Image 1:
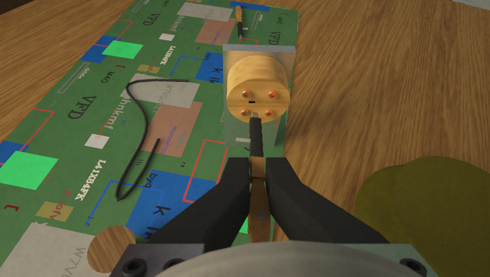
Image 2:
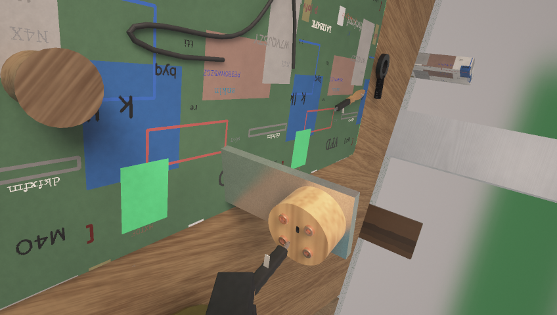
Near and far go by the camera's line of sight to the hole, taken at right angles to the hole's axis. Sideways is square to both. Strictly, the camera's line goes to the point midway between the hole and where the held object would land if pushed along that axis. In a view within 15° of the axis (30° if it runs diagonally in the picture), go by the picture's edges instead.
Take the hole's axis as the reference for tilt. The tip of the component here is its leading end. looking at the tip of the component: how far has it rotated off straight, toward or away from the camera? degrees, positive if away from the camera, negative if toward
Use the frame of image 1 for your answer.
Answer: +6°

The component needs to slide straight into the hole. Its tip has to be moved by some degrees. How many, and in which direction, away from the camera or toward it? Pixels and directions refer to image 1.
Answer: 6 degrees, toward the camera.

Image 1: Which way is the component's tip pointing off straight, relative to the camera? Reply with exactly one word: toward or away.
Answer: away

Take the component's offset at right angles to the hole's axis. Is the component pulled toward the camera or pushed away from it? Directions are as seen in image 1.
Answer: pulled

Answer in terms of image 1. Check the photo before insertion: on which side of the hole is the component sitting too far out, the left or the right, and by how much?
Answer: The right, 1.3 mm
